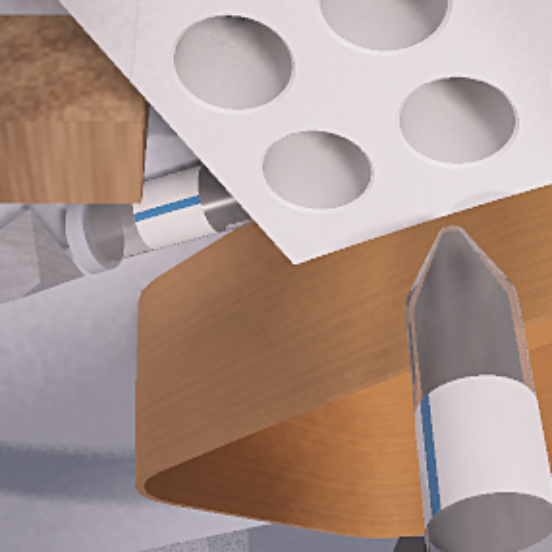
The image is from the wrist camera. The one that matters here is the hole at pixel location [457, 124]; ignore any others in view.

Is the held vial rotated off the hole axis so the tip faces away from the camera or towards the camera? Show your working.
If it were straight, the held vial would be seen about 47° from end-on
It's seen about 44° from end-on
Its tail end leans 47 - 44 = 3° towards the camera, so its tip points away from the camera
=> away
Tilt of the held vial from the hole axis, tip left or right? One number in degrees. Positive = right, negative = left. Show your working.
Tip at x=451, y=234
50 mm back along its center line: x=489, y=504
If it were straight, that would be at x=448, y=516
The difference has a component of 40.0 px right
At about 7.64 px/mm, that's 40.0 / 7.64 = 5.2 mm
Its tail end leans asin(5.2 / 50) = 6° that way, so its tip points left
=> -6
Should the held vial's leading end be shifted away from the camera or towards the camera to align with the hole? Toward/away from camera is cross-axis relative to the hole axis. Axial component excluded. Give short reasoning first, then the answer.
Tip at x=451, y=234, hole at x=457, y=124
Gap along the axis ≈ 7.3 mm
Pushed straight in, it lands at x=452, y=202
Its miss has a component of 78.2 px away from the camera
Scale that way ≈ 4.55 px/mm
Offset = 78.2 / 4.55 = 17.2 mm
=> towards
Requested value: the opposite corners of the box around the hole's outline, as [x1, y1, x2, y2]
[399, 79, 515, 166]
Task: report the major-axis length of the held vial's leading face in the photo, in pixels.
27 px
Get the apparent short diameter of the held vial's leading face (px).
19 px
